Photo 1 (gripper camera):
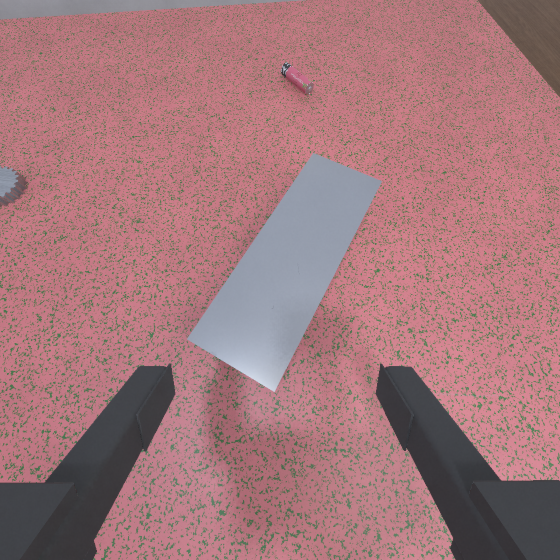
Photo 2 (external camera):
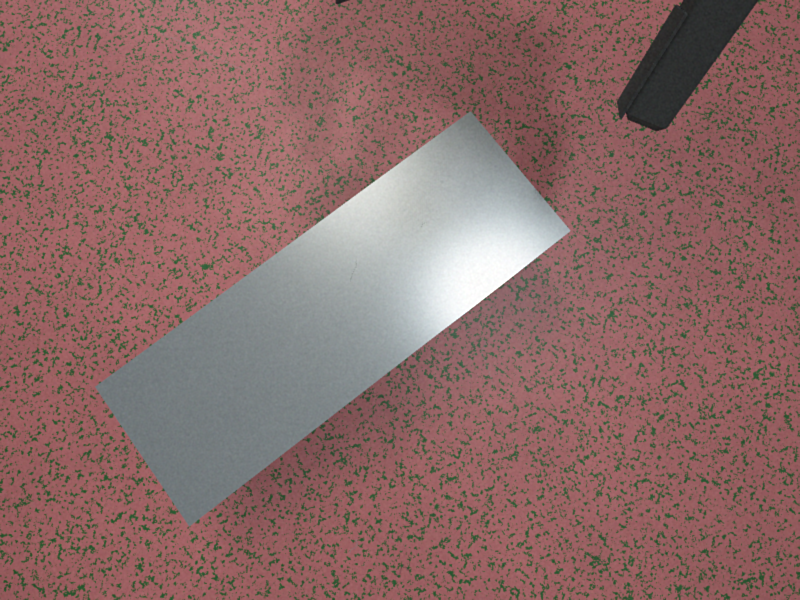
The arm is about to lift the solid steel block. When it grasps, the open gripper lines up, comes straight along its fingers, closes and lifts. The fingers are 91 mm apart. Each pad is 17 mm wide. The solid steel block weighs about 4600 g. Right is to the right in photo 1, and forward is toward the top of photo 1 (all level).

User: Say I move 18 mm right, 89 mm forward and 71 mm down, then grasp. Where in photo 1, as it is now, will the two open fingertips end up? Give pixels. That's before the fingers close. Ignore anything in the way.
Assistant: (243, 264) and (352, 265)

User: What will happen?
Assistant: A finger hits the solid steel block on the way in.
